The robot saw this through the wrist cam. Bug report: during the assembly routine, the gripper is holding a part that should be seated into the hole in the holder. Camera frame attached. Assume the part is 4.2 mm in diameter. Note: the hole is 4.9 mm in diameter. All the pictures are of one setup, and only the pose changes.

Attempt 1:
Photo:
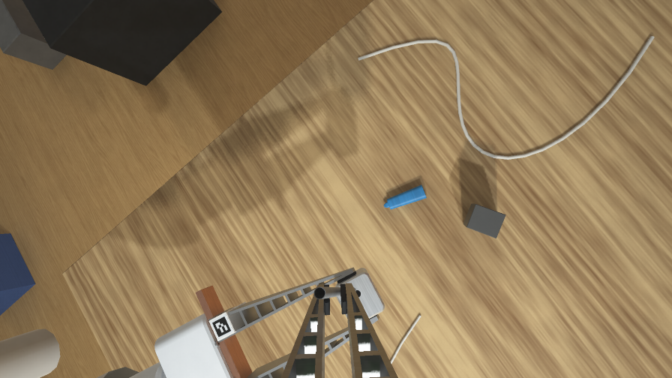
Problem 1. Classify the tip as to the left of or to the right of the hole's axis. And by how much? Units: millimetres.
3.0 mm left
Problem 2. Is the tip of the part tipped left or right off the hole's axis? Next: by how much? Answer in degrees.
5° right
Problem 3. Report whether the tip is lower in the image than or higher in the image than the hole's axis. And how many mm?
3.3 mm higher

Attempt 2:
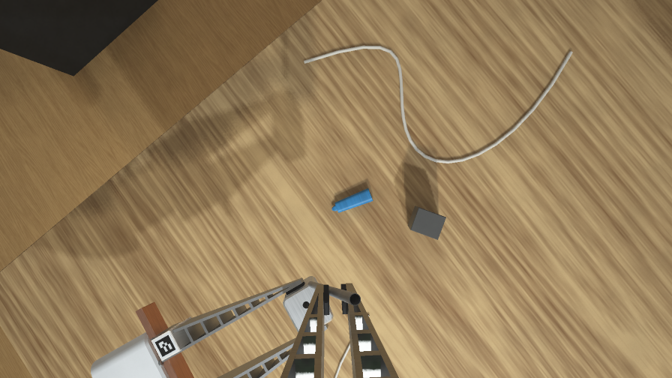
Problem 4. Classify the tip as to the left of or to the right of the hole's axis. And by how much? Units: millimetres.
3.1 mm right
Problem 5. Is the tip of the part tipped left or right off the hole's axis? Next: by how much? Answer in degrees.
6° left
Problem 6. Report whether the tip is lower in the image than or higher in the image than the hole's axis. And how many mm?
15.9 mm higher

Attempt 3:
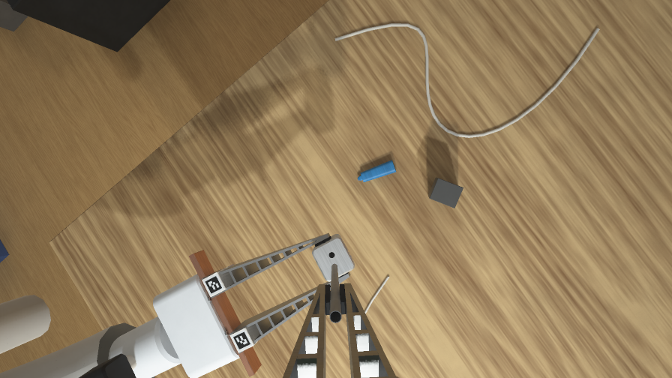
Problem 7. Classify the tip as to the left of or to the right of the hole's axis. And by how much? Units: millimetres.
1.9 mm right
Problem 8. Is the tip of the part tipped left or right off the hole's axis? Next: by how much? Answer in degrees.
0°
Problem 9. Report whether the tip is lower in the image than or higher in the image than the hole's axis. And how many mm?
2.7 mm lower

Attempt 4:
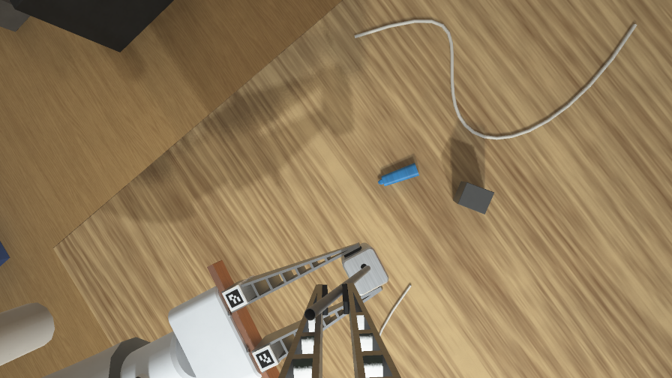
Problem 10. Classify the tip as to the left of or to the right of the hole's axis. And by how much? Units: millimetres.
0.0 mm
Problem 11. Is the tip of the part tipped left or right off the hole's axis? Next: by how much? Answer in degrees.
15° right
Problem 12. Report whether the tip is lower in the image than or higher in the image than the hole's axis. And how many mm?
2.9 mm higher

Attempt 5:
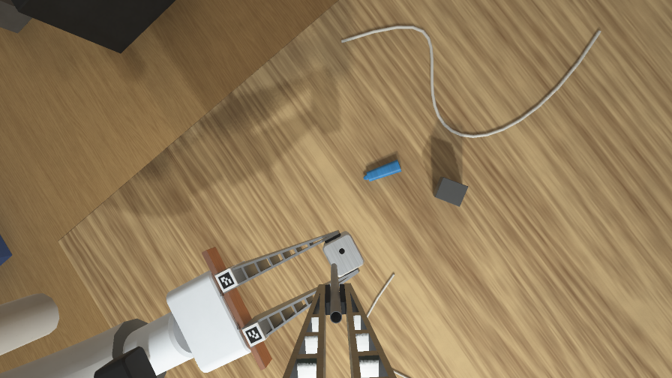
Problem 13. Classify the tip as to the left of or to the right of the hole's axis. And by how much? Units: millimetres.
7.1 mm left
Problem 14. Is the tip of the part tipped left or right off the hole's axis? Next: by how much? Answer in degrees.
0°
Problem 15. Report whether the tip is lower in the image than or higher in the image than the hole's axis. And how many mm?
4.9 mm lower

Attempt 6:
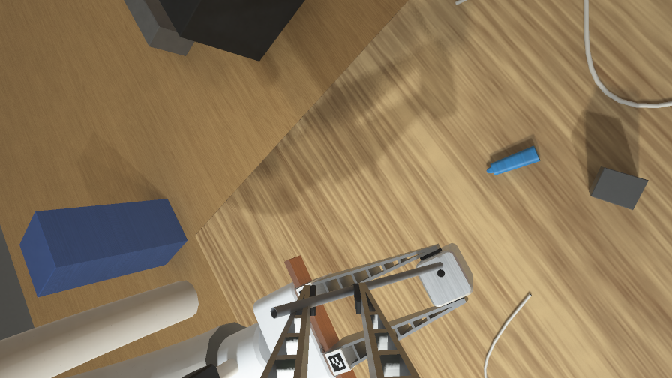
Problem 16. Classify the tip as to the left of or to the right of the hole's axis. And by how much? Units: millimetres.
0.0 mm
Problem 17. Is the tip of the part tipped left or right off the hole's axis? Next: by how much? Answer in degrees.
24° right
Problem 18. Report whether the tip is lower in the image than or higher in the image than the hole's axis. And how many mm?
6.0 mm higher

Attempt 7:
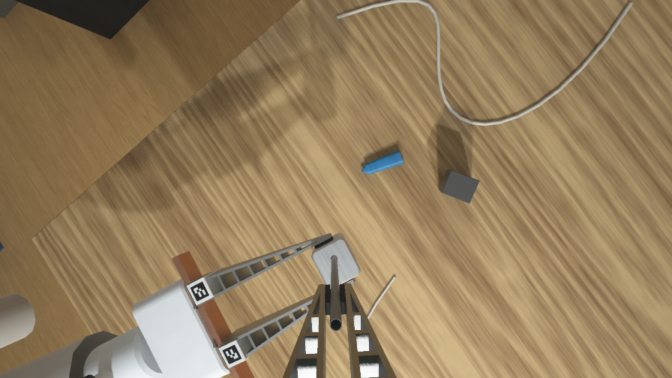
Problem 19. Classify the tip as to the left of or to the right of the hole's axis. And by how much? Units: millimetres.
0.0 mm
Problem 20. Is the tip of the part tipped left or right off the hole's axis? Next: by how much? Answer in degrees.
0°
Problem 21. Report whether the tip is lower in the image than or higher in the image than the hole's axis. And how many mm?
1.3 mm higher

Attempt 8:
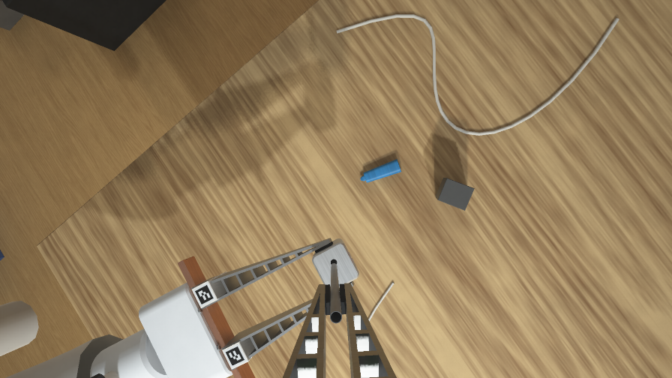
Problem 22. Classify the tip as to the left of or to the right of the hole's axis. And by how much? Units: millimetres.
0.0 mm
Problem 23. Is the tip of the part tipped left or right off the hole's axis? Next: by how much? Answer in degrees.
0°
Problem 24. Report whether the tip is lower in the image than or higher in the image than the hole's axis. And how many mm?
0.0 mm
